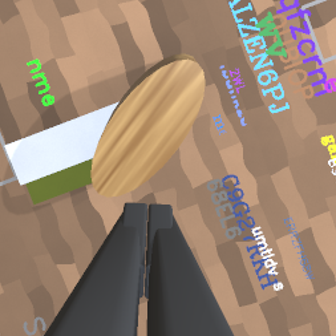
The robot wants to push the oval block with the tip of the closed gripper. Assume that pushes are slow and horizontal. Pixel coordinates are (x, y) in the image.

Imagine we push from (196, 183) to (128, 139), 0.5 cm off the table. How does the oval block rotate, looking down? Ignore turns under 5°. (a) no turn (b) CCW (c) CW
c
